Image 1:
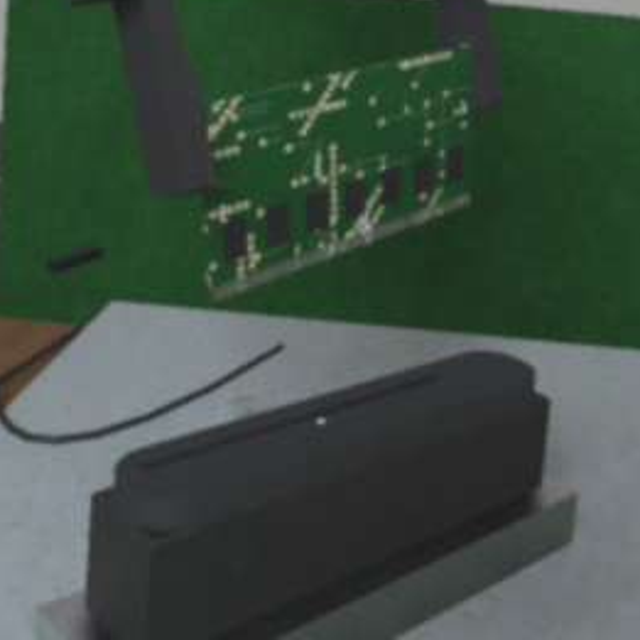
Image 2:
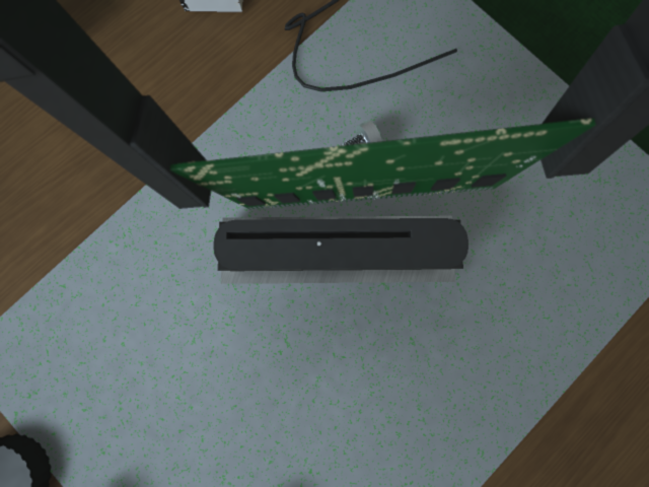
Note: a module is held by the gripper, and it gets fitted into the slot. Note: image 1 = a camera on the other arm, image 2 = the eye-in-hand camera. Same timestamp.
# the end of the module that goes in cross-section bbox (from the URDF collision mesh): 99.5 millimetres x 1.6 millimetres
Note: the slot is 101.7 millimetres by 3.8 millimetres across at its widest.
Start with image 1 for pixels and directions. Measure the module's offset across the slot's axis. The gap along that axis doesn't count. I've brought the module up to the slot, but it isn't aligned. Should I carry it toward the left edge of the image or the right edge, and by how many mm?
The left edge, 9 mm
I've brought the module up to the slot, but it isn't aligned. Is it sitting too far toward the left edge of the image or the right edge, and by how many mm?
The right edge, 9 mm
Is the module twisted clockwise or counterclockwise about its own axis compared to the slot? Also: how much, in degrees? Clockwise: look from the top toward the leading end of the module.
Counterclockwise, 2°
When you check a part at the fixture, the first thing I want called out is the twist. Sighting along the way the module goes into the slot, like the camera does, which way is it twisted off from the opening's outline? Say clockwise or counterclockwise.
counterclockwise
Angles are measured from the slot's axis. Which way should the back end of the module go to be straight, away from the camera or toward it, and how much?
Away from the camera, 6 degrees.
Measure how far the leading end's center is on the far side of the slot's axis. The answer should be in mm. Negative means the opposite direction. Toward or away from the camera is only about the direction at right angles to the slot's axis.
+20
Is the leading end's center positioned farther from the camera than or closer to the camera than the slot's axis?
Farther
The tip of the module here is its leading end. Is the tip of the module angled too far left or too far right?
Too far right
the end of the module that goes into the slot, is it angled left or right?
right
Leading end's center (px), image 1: (354, 247)
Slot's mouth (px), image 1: (309, 415)
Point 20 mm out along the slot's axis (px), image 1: (315, 344)
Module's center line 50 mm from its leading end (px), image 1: (350, 79)
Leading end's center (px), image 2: (364, 198)
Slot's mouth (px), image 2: (319, 234)
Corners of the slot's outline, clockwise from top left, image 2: (227, 232), (410, 230), (410, 237), (227, 238)
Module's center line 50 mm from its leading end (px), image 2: (361, 150)
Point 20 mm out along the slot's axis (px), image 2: (318, 229)
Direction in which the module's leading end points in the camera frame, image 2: [0.15, 0.08, 0.99]
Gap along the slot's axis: 42 mm
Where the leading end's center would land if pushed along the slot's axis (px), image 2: (353, 217)
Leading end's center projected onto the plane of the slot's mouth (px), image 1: (342, 387)
